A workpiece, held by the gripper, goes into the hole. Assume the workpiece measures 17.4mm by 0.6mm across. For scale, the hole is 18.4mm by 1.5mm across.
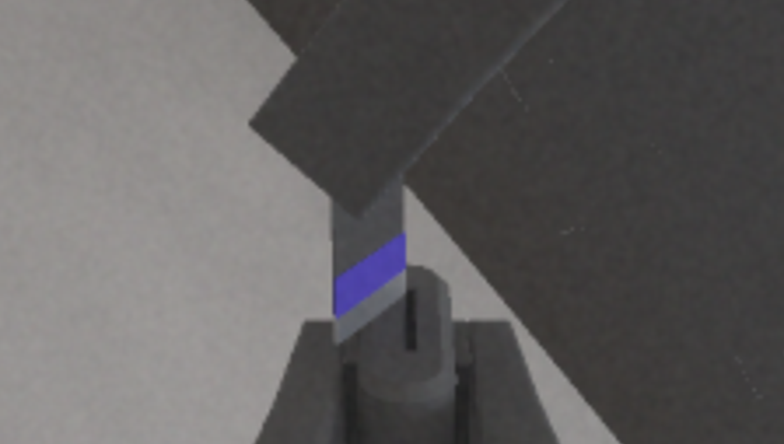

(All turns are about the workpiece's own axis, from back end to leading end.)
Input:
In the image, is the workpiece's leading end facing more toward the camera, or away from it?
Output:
away
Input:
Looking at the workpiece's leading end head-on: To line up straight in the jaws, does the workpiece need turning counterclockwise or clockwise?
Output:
clockwise
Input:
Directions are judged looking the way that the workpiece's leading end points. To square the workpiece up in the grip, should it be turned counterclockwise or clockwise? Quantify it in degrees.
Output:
counterclockwise, 13.8°
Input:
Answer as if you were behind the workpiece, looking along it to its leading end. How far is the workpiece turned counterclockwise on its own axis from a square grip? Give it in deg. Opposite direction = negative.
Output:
-13.8
